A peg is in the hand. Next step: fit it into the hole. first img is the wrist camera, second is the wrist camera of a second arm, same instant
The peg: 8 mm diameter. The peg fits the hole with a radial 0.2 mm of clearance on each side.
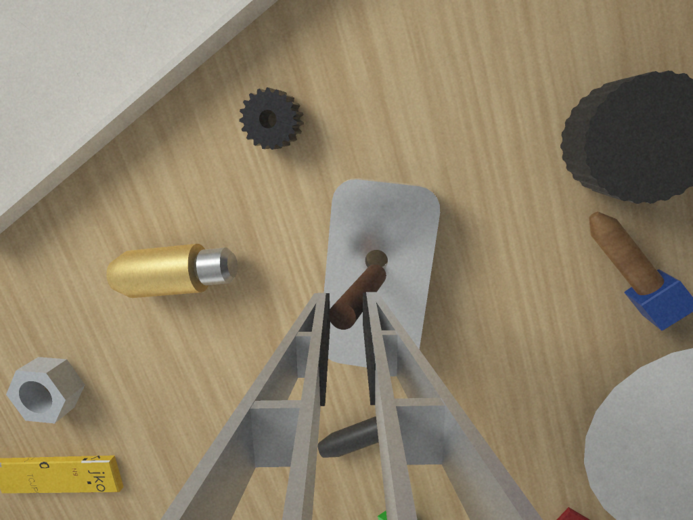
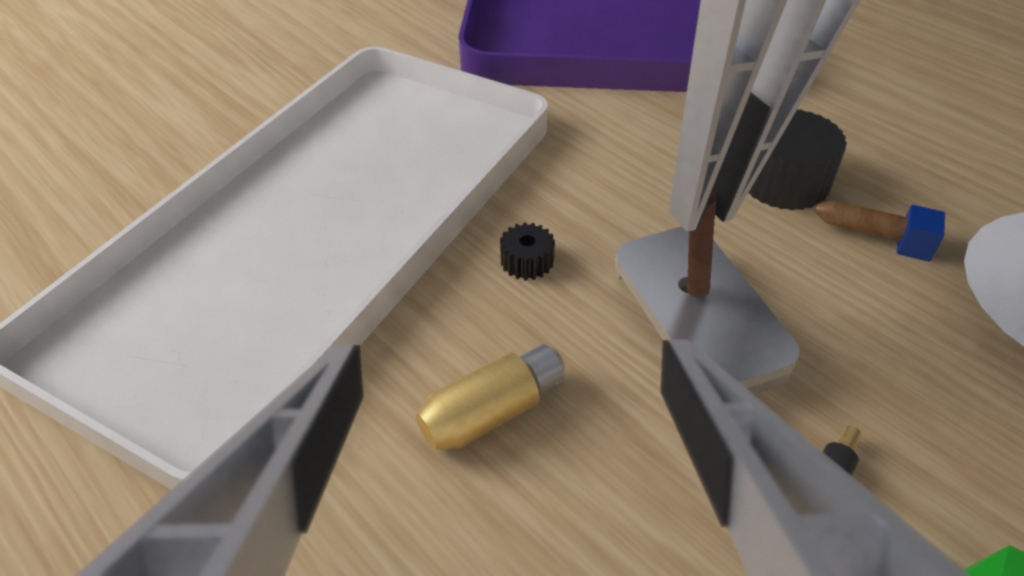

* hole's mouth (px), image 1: [376, 260]
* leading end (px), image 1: [375, 275]
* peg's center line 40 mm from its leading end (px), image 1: [346, 311]
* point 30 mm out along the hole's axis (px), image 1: [369, 286]
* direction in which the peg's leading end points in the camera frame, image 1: [0.27, -0.23, 0.94]
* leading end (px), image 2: [698, 289]
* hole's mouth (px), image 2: [689, 285]
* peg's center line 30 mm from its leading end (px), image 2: [701, 229]
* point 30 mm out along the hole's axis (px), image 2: [703, 223]
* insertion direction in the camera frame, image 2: [0.01, 0.68, 0.73]
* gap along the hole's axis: 2.5 mm
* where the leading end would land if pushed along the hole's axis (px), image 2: [697, 293]
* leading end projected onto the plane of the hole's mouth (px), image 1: [376, 273]

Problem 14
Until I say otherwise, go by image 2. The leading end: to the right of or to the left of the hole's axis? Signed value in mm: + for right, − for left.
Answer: +3.3

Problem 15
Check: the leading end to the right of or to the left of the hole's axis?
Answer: right

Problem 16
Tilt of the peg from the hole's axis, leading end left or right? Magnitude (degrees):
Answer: right, 7°

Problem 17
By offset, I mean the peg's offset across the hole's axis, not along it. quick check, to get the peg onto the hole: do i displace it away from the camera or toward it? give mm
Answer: away from the camera, 3.4 mm

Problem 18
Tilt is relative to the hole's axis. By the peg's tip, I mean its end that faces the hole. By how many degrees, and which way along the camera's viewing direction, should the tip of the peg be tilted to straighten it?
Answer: 5° toward the camera

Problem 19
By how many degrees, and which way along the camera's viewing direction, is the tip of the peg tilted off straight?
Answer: 5° away from the camera

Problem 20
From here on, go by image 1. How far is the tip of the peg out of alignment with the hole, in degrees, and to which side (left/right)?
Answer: 8 degrees, right

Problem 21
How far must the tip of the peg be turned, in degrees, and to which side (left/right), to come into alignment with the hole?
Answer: 8 degrees, left
